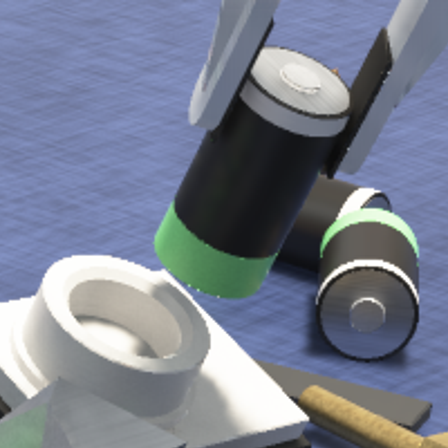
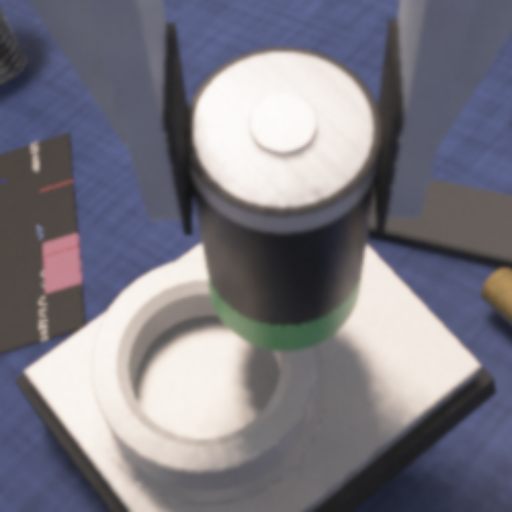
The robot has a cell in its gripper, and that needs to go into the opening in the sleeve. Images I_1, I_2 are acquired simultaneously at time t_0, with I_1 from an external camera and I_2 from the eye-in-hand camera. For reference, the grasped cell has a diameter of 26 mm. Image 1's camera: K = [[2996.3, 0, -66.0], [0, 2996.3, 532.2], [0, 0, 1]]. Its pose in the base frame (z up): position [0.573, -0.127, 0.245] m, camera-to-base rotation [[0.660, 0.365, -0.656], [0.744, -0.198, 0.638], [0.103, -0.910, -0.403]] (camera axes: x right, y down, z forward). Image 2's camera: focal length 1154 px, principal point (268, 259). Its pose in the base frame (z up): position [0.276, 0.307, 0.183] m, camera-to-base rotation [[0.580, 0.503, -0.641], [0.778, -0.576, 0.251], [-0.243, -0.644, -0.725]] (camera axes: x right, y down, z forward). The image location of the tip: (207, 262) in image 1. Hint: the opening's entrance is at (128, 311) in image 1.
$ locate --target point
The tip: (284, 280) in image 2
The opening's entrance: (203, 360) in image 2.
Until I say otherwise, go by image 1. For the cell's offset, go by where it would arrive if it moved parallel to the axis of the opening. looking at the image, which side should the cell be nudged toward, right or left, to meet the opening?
left

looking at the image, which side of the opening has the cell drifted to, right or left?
right

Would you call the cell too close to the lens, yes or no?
No

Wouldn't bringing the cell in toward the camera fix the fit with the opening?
Yes
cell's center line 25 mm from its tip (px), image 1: (252, 173)
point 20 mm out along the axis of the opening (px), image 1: (162, 241)
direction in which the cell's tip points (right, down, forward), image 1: [-0.34, 0.72, 0.61]
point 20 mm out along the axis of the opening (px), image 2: (195, 317)
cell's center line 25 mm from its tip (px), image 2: (284, 213)
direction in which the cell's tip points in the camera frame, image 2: [0.02, 0.42, 0.91]
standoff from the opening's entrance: 12.1 mm
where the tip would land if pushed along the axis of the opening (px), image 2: (285, 307)
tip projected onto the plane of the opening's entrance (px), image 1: (186, 303)
